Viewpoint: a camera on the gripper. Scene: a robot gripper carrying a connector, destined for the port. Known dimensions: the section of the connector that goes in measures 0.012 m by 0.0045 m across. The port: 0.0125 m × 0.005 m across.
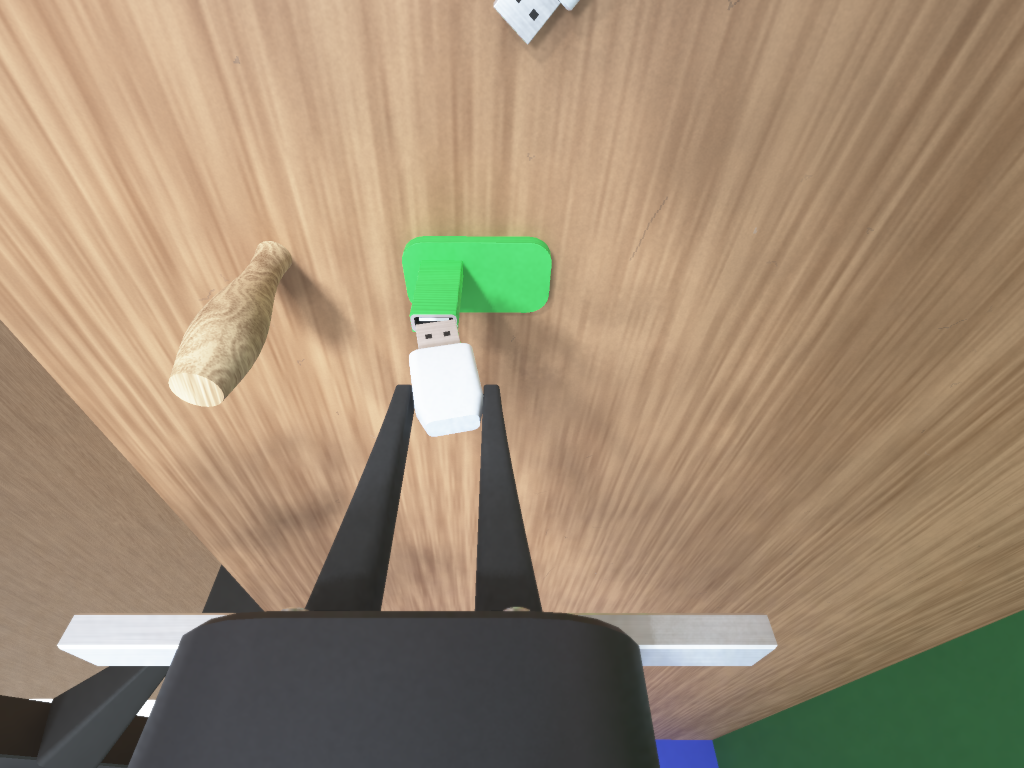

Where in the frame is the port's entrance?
[434, 323]
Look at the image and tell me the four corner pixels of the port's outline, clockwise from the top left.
[413, 317], [452, 317], [454, 329], [415, 329]
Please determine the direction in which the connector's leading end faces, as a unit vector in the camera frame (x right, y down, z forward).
[-0.21, -0.77, 0.61]
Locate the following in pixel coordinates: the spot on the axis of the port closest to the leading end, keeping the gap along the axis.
[430, 344]
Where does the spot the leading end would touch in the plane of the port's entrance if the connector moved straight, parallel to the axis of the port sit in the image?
[439, 306]
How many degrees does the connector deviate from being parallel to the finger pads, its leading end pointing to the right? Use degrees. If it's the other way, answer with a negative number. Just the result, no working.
-12
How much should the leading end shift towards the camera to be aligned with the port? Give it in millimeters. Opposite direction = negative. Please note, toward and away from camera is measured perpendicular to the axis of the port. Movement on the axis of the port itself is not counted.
-7
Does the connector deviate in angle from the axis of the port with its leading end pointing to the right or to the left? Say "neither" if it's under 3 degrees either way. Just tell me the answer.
left
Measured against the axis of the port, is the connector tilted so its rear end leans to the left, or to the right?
right
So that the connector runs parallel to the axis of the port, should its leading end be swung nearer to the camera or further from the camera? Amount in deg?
2 degrees further
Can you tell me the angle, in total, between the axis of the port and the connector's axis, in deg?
13
